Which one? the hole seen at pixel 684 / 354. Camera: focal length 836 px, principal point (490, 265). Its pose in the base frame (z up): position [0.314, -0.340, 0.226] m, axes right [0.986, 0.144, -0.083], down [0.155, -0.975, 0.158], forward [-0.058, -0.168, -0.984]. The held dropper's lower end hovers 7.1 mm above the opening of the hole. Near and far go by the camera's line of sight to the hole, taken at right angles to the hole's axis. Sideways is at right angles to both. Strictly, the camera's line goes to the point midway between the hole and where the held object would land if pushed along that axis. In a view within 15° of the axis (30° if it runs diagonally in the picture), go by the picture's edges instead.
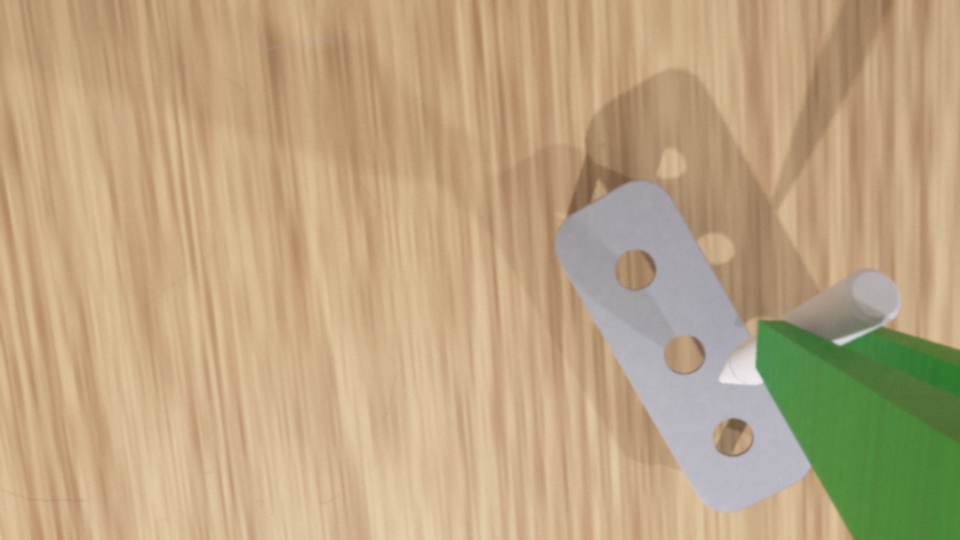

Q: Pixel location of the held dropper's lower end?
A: (722, 378)
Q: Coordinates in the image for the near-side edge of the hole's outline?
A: (674, 337)
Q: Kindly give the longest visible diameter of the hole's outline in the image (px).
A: 42 px
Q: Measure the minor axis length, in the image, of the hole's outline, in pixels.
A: 40 px
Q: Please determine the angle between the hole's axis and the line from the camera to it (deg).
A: 17°
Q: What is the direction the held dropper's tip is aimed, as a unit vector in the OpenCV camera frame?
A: [-0.10, 0.33, 0.94]
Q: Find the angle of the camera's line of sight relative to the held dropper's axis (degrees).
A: 24°
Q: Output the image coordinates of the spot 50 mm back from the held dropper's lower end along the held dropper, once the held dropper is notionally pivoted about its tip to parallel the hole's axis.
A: (773, 456)
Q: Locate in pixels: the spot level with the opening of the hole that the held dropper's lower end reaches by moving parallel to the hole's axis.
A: (717, 370)
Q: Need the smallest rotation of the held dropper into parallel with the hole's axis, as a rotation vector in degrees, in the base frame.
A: [30, -6, 0]
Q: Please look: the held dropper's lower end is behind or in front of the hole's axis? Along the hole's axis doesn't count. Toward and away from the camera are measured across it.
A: Behind
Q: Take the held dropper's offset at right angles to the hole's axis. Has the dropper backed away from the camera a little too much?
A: Yes
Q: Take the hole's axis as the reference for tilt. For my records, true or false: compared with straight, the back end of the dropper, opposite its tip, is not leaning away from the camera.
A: True
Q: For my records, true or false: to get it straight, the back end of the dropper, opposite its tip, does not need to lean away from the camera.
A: False
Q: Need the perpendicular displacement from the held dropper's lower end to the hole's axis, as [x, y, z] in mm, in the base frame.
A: [-8.7, 2.7, 0.0]
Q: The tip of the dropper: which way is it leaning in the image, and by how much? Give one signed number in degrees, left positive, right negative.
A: 23°
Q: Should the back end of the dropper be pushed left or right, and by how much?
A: Left, 23°
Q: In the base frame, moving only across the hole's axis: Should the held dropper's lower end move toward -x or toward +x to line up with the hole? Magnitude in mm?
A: -x, 8.7 mm
